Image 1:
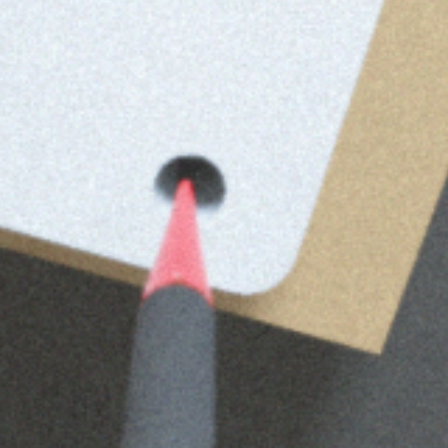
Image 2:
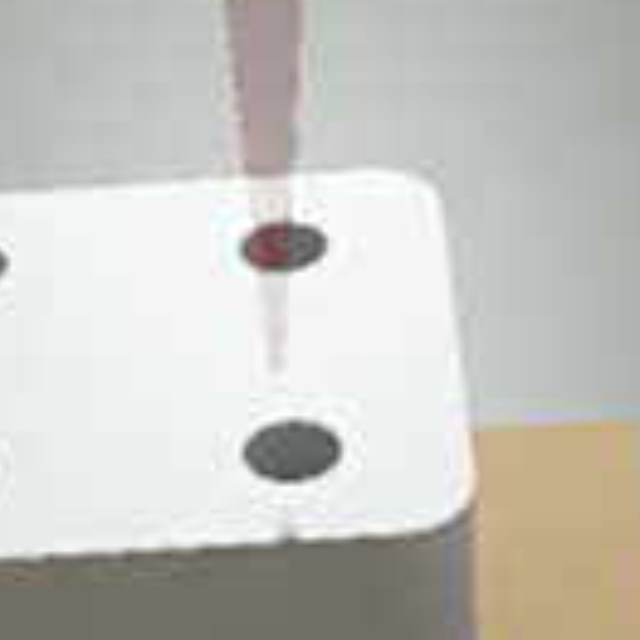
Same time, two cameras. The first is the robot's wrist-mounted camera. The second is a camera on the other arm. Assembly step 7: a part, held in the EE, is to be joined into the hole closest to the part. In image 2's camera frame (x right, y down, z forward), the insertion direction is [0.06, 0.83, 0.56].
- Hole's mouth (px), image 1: [189, 189]
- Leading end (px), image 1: [185, 186]
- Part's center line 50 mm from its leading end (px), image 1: [175, 323]
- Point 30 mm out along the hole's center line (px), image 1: [173, 270]
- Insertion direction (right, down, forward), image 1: [0.12, -0.47, 0.87]
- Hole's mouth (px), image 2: [292, 450]
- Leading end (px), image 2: [277, 367]
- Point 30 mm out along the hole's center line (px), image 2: [271, 172]
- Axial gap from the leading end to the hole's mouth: 7.5 mm
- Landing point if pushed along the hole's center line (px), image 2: [282, 433]
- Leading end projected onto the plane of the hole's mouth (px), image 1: [189, 169]

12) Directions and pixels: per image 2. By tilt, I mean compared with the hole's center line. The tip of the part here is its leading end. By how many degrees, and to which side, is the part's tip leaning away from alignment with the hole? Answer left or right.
1.9 degrees, left

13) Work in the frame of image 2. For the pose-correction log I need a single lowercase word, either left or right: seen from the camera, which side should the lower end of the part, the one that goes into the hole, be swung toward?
right

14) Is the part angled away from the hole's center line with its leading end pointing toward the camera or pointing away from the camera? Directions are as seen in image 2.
Toward

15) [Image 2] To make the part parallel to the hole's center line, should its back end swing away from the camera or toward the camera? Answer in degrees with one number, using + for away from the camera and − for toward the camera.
-2.6

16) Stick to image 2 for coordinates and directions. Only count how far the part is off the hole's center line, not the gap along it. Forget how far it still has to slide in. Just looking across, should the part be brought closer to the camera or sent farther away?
closer

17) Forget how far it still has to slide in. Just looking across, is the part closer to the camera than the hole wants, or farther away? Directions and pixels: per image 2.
farther away
